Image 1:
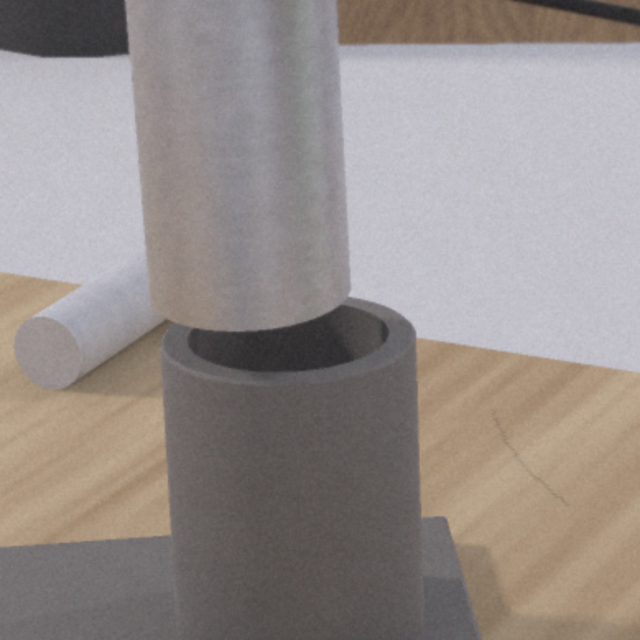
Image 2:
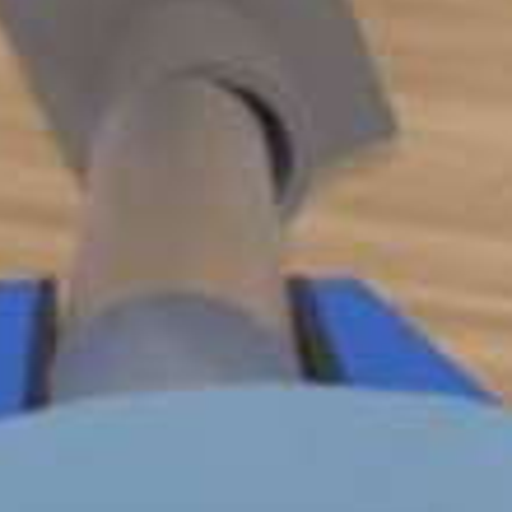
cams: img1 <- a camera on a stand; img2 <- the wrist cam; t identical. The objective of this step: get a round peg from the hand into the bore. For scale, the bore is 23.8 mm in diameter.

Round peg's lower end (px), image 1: (250, 291)
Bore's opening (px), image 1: (288, 335)
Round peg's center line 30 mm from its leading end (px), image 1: (234, 42)
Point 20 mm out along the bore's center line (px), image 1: (281, 172)
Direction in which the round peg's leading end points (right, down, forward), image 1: [0.03, 0.93, 0.36]
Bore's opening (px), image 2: (208, 164)
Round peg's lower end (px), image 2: (179, 161)
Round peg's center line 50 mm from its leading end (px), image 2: (176, 319)
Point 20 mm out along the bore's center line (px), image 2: (218, 214)
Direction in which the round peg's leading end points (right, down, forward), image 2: [0.07, -0.42, 0.91]
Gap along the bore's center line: 6.8 mm
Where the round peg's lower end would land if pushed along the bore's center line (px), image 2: (177, 145)
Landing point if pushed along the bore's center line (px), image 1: (253, 346)
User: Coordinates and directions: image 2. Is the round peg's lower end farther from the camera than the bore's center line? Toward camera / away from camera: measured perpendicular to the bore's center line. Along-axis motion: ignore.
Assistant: No
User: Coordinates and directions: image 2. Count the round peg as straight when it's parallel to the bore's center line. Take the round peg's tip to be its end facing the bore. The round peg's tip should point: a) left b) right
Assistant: a
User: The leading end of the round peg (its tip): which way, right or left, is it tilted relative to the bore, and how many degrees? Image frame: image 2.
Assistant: Right, 3°
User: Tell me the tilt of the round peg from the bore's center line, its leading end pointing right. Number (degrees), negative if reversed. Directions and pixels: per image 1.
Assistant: 1
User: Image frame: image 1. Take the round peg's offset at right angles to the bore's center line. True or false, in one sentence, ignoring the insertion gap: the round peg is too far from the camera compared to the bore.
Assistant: False, it is not too far from the camera.
